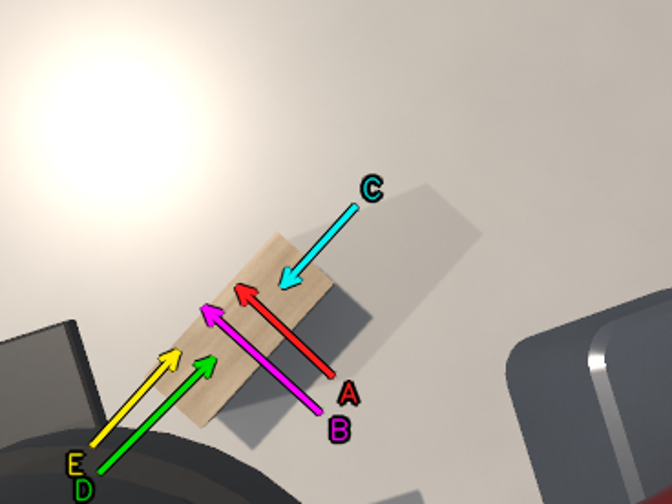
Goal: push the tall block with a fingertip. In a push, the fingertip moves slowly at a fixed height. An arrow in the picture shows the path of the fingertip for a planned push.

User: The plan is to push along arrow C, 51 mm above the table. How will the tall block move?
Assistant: It slides along with almost no turn.
